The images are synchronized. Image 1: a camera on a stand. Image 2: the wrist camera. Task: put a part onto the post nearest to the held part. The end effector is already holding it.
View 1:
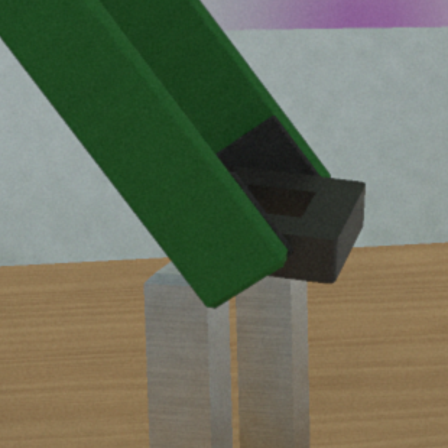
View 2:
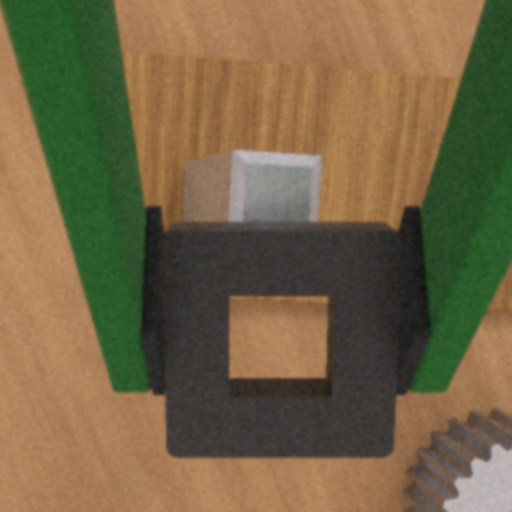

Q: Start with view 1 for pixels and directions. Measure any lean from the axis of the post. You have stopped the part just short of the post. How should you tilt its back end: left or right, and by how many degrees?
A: Left, 3°

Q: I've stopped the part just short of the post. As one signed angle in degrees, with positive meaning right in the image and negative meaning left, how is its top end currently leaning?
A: 3°

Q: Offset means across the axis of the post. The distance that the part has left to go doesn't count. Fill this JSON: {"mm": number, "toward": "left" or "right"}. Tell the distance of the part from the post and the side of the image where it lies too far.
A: {"mm": 15.1, "toward": "right"}

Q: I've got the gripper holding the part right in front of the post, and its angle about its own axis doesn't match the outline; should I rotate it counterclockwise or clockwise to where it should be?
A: Rotate it 4° clockwise.

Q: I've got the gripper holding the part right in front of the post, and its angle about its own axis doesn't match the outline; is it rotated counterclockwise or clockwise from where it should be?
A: It's rotated 4° counterclockwise from where it should be.

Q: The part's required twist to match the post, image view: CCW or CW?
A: CW

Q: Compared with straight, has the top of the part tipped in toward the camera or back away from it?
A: It has tipped 10 degrees in toward the camera.

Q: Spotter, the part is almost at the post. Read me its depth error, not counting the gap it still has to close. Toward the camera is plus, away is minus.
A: +4.9 mm
